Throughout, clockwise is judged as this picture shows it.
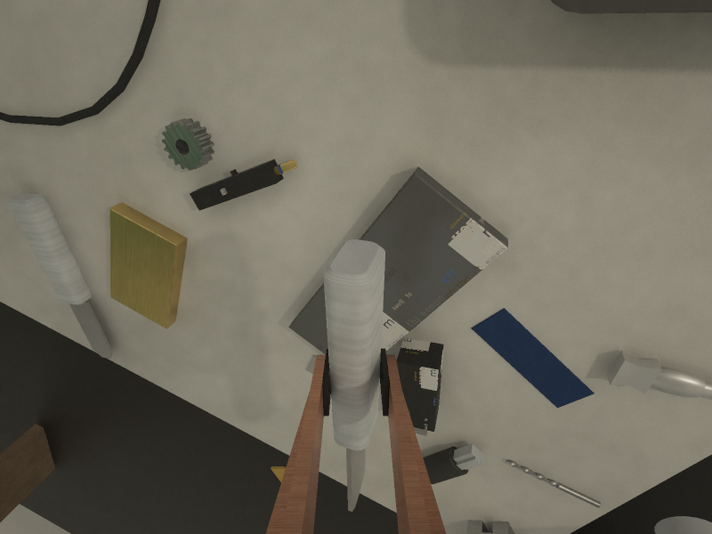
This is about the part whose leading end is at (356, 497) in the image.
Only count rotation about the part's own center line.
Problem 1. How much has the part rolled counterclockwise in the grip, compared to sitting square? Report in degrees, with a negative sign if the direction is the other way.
-18
